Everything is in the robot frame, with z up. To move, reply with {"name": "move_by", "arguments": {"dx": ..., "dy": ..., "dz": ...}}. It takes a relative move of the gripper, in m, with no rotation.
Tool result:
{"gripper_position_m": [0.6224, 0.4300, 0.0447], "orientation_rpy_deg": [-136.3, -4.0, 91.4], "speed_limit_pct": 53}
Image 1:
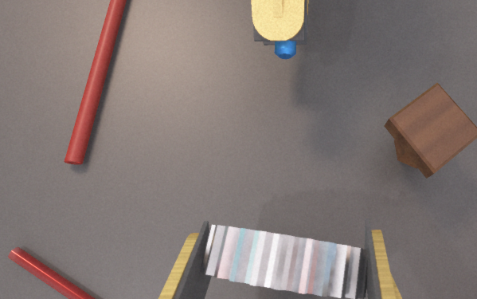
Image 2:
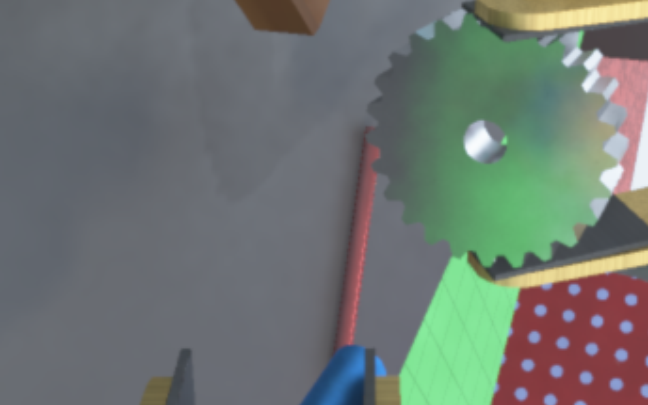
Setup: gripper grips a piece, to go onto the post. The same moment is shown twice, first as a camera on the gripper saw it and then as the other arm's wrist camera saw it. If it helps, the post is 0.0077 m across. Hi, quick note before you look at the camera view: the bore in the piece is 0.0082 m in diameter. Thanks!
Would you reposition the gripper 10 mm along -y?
{"name": "move_by", "arguments": {"dx": 0.0000, "dy": -0.0100, "dz": 0.0000}}
